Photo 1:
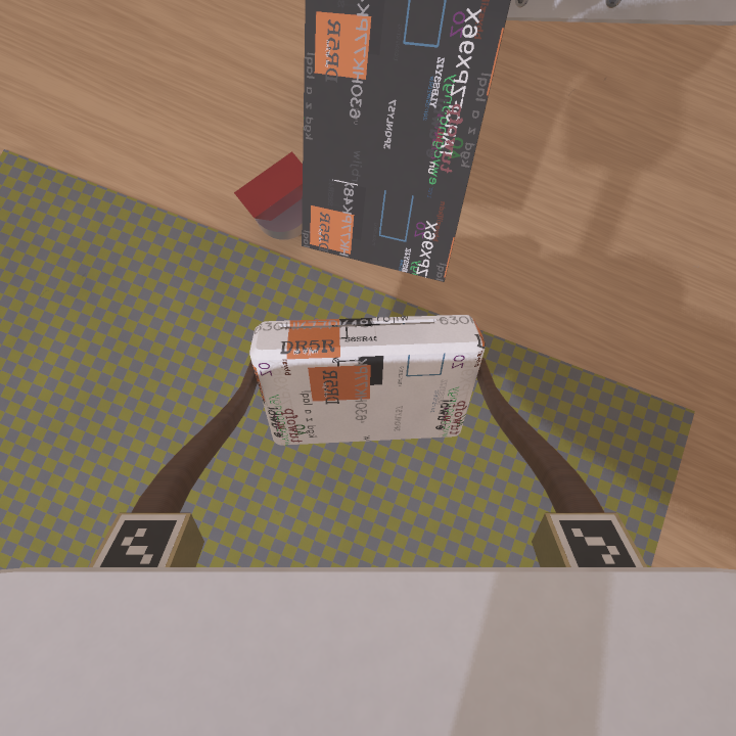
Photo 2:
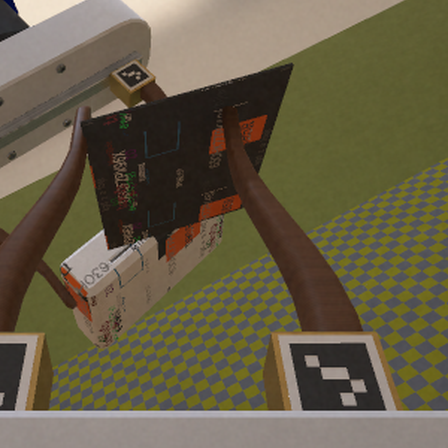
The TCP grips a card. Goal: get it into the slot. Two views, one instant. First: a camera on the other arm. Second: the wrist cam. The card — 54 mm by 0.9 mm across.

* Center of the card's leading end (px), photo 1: (369, 263)
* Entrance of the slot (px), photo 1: (358, 323)
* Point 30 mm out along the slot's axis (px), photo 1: (357, 244)
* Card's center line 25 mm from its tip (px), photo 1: (378, 186)
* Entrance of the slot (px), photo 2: (161, 218)
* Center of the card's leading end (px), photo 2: (178, 227)
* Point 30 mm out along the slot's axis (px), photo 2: (158, 172)
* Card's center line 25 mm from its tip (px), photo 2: (181, 198)
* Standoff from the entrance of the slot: 15.1 mm
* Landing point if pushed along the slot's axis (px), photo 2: (179, 248)
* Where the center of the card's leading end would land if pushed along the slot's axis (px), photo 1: (369, 298)
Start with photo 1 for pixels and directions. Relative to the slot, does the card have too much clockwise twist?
Yes.
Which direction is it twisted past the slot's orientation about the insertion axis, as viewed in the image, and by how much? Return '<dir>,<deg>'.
clockwise,26
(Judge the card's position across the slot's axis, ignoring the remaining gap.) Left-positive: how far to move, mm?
4.1 mm
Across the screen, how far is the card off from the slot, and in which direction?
4.1 mm to the right
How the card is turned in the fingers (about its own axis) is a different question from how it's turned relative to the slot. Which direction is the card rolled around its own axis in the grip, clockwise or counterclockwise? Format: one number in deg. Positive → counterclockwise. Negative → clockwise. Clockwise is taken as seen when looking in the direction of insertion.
18
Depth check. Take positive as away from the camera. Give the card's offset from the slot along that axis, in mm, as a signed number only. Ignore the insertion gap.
+15.1
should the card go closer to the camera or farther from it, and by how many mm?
closer to the camera, 15.1 mm
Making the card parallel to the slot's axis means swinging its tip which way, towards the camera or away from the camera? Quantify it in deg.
10° away
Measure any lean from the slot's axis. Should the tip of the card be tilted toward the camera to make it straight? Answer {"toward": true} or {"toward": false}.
{"toward": false}
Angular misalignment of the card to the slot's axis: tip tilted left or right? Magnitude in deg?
6° left
